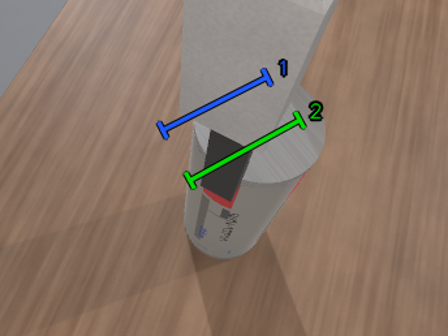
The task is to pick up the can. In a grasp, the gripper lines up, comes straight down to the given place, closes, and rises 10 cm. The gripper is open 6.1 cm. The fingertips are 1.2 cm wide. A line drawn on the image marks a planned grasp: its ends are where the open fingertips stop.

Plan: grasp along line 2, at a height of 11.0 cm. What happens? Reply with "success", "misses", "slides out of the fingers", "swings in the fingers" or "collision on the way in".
success
